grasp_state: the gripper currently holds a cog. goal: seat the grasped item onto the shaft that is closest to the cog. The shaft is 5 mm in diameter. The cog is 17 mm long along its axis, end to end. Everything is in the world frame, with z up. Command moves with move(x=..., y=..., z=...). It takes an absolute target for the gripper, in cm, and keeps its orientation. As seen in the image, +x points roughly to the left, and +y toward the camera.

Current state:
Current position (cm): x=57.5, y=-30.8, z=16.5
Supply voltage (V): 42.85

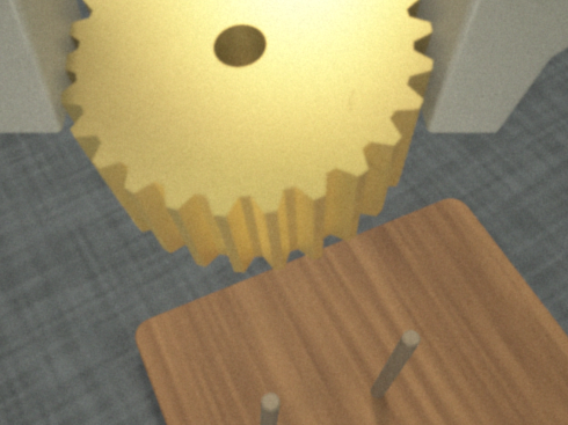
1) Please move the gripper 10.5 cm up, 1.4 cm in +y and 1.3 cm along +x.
move(x=58.8, y=-29.4, z=27.0)
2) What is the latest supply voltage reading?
42.85 V
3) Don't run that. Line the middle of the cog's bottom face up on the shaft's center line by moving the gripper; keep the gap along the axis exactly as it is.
move(x=57.0, y=-29.6, z=16.5)
